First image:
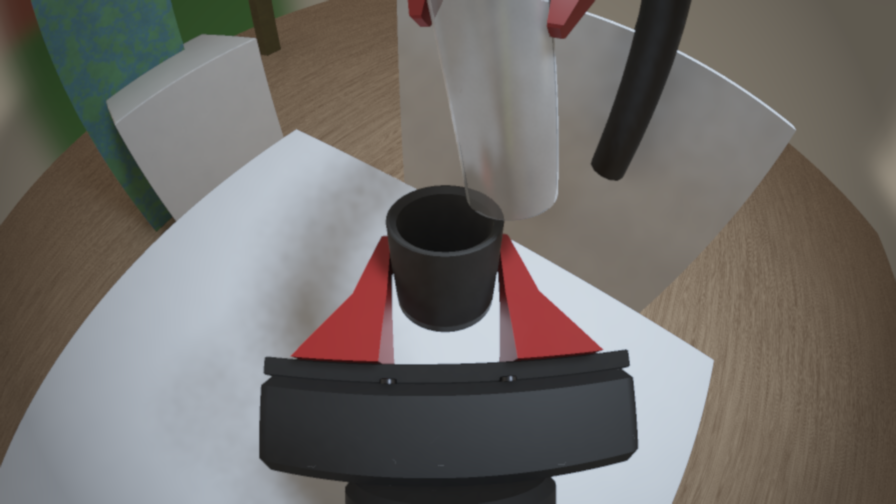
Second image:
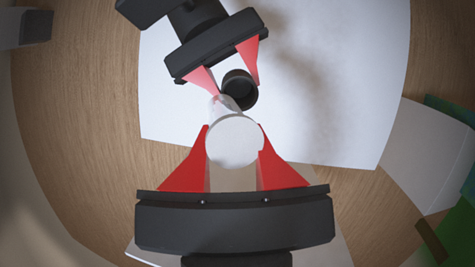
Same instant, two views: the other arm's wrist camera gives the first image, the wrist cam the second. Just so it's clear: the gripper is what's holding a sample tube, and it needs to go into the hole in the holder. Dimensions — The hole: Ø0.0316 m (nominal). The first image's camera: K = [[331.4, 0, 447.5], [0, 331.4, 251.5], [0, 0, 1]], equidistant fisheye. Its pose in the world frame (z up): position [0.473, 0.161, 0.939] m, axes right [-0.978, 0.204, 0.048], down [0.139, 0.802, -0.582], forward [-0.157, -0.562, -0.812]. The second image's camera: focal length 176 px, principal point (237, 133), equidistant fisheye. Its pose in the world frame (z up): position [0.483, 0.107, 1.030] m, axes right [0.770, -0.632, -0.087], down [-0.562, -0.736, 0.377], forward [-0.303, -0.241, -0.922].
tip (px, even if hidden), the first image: (512, 193)
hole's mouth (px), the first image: (444, 214)
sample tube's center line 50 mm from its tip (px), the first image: (494, 30)
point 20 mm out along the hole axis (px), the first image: (444, 158)
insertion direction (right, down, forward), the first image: [0.00, 0.74, 0.67]
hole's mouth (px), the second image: (239, 94)
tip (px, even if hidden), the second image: (221, 108)
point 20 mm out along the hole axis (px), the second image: (241, 102)
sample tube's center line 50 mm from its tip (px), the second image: (229, 128)
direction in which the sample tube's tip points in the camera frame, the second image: [-0.19, -0.41, 0.89]
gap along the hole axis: 7 mm
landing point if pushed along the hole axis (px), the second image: (221, 105)
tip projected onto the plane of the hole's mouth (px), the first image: (509, 212)
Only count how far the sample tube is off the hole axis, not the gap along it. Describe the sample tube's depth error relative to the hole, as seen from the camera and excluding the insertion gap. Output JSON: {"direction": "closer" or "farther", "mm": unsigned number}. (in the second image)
{"direction": "farther", "mm": 11}
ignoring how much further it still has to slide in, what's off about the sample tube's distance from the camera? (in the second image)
it's too far
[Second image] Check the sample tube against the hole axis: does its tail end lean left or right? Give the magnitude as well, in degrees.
right, 8.5°
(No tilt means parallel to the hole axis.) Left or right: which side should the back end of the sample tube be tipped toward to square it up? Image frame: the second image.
Left
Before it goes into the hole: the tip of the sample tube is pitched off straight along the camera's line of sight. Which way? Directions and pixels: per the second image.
Away from the lens
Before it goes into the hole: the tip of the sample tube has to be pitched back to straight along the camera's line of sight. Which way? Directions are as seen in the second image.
Toward the lens
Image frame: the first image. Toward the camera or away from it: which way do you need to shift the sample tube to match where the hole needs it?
Toward
